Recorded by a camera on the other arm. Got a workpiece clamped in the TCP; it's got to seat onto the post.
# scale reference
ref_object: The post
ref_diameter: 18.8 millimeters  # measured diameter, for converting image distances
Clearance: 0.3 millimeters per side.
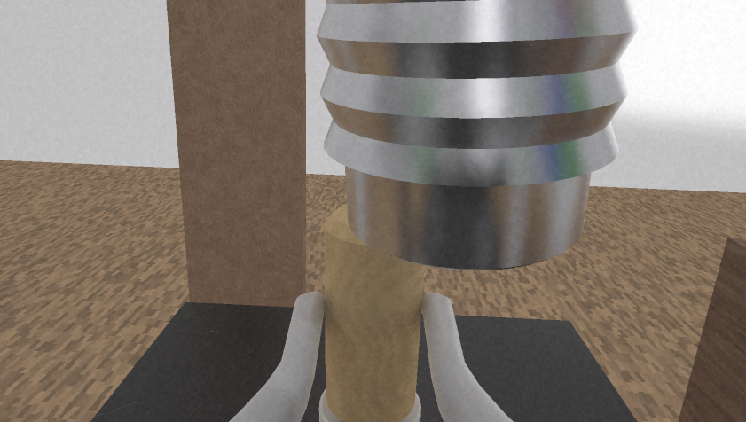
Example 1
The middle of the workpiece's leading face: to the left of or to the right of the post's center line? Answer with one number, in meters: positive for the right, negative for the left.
+0.012
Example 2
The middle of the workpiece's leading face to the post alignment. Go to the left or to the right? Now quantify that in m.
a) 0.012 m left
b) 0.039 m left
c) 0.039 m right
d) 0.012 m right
a
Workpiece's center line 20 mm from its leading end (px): [468, 23]
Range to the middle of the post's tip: 9.2 cm
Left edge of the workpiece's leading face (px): [348, 214]
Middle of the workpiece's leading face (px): [461, 215]
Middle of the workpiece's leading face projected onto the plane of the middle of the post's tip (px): [451, 317]
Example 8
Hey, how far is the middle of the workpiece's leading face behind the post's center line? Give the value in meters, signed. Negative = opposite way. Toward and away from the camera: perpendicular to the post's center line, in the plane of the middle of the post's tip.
-0.033
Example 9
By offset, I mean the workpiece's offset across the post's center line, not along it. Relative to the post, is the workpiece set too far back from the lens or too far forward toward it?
Too far forward toward the lens, 33 mm.
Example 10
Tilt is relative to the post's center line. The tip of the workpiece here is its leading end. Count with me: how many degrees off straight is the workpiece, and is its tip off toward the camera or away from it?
2 degrees, away from the camera.
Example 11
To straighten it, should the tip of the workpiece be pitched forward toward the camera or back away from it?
The tip should be pitched forward toward the camera.
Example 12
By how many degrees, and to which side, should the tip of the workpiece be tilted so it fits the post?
3° to the left
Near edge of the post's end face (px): [372, 229]
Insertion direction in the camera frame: [-0.02, 0.93, 0.36]
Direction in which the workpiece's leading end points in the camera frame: [0.03, 0.92, 0.39]
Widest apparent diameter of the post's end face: 81 px
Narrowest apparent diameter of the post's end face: 30 px
